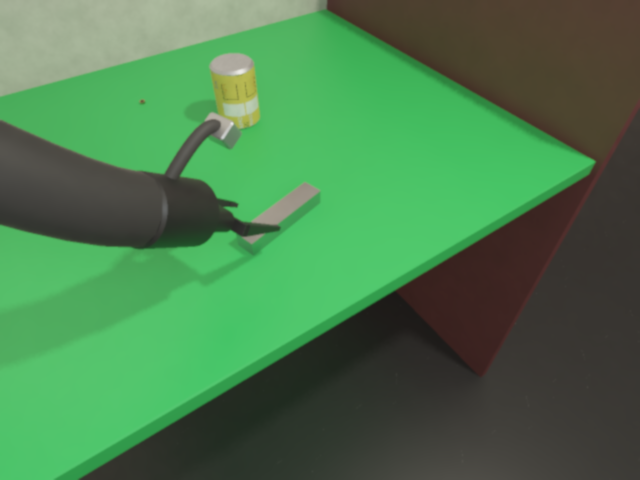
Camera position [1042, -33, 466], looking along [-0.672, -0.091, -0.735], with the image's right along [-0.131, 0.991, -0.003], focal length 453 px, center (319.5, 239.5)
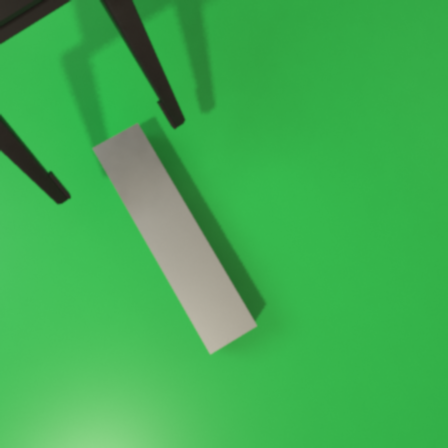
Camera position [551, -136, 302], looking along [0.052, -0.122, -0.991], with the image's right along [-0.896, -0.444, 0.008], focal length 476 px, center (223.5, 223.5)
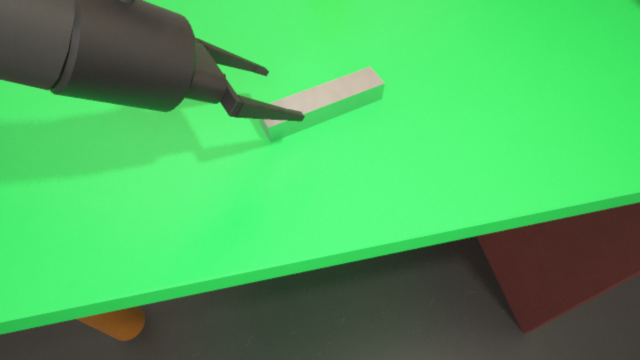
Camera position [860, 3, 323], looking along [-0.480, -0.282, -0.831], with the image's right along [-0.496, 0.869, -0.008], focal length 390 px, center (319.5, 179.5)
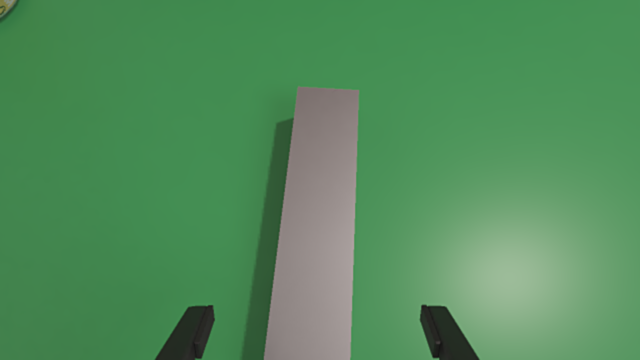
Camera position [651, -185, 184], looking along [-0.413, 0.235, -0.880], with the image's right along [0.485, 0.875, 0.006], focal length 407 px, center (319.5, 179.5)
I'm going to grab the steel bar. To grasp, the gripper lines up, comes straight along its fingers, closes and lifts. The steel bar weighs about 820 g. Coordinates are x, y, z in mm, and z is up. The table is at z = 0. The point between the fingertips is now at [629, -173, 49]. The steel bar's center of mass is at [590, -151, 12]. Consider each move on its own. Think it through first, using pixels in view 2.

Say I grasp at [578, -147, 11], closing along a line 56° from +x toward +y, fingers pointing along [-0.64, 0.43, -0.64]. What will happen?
Open fingertips: [142, 279] and [236, 225]
Their height above the table: 11 mm
Way in: clear.
The fingers overlap it by 25 mm from their tips.
Width at the pads: 30 mm
Once gripped, the pads press on it head-on.
Weight: about 820 g
Center of mass: [174, 237]
The pads can hold that.
Answer: It's held firmly, and lifts cleanly.

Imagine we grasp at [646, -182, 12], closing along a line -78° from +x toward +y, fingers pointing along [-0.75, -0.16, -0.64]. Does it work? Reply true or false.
Open fingertips: [103, 203] and [132, 104]
Their height above the table: 12 mm
Way in: clear.
The fingers overlap it by 16 mm from their tips.
They meet a corner or a slope.
That's too steep for friction to hold.
Answer: false

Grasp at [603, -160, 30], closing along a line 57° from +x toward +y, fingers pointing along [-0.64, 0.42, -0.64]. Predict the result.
Open fingertips: [109, 238] and [208, 180]
Their height above the table: 30 mm
Way in: clear.
Between the pads: nothing. They close 4 mm to the side of it.
Answer: The fingers miss it, and close on air.

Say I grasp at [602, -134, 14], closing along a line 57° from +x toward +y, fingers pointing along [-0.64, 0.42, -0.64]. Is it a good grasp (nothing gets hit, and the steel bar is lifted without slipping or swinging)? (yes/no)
Open fingertips: [95, 281] and [191, 225]
Their height above the table: 14 mm
Way in: a finger hits the steel bar at [179, 200].
Answer: no

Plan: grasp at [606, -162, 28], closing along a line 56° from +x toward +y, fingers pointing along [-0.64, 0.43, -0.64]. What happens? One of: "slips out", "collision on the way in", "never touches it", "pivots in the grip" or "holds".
Open fingertips: [106, 233] and [206, 177]
Their height above the table: 28 mm
Way in: clear.
Between the pads: nothing. They close 2 mm to the side of it.
Answer: never touches it

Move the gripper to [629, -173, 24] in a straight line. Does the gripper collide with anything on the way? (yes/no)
Path of the gripper's tip: [122, 161] to [131, 173]
Height above the table: 49 mm to 24 mm
Nothing is in the way.
Answer: no
